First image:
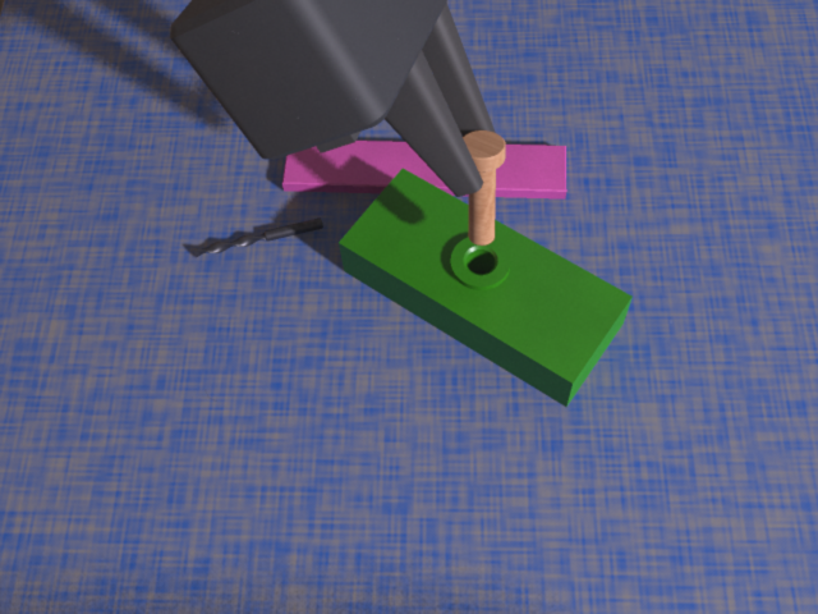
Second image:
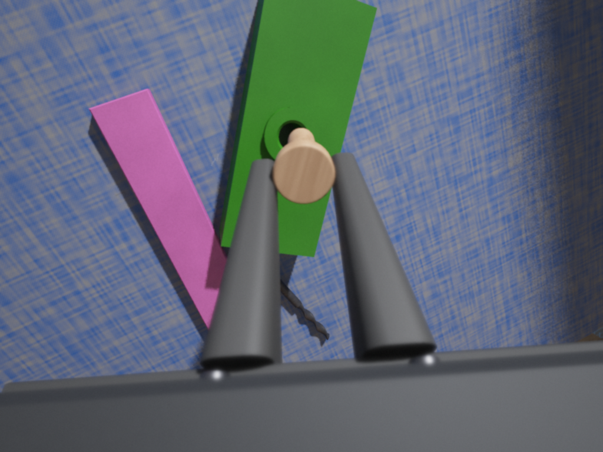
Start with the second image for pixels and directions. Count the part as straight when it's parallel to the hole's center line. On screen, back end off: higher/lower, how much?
Lower, 6°

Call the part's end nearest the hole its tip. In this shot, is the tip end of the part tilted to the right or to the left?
It's tilted to the right.
